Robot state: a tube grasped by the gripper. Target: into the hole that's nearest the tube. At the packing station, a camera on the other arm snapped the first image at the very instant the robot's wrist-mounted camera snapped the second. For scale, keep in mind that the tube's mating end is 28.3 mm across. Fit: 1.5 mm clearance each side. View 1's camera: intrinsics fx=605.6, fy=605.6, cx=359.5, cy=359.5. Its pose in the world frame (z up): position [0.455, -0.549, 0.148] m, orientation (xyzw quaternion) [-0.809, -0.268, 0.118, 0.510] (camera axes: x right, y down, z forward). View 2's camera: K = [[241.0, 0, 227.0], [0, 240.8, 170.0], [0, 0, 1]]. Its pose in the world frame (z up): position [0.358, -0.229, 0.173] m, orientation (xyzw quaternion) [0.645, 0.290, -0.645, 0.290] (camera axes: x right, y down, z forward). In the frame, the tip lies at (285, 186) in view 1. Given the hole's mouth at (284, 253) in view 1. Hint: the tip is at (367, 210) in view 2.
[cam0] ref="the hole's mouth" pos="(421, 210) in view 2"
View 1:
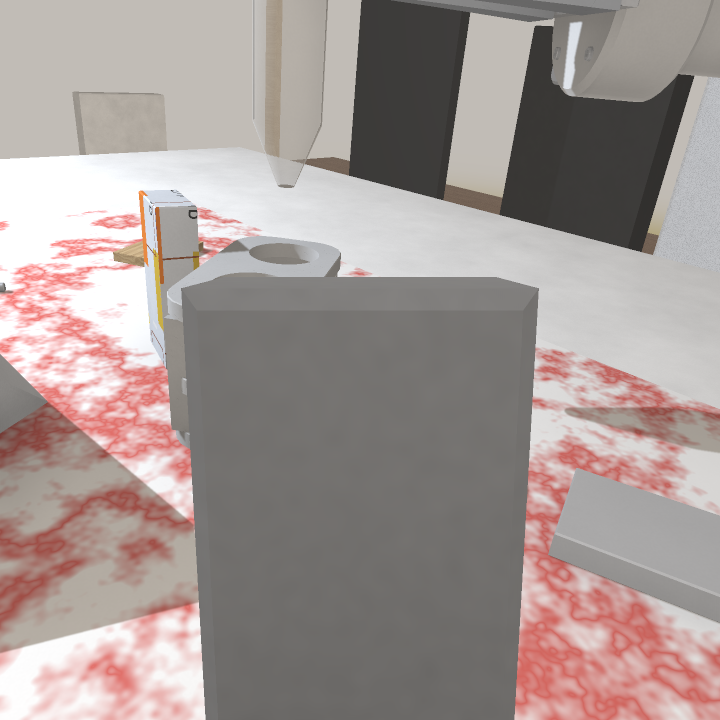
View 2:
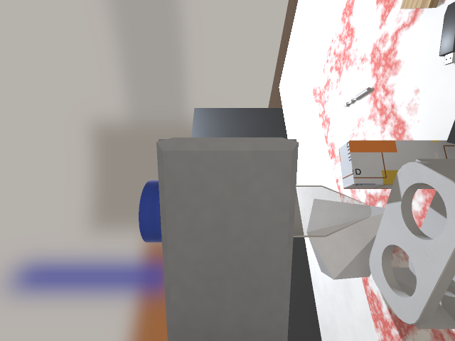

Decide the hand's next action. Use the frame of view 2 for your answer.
It's lined up and straight, so slide it straight in.
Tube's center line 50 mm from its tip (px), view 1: (289, 55)
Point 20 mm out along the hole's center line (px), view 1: (285, 208)
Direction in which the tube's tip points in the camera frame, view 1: [-0.08, 0.89, 0.45]
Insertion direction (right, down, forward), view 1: [-0.08, 0.89, 0.45]
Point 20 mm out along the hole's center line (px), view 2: (385, 210)
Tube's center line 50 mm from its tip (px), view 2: (278, 210)
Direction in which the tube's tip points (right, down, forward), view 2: [1.00, 0.00, 0.00]
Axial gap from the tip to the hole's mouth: 29.6 mm
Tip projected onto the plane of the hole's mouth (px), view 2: (421, 210)
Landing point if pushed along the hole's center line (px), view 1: (284, 253)
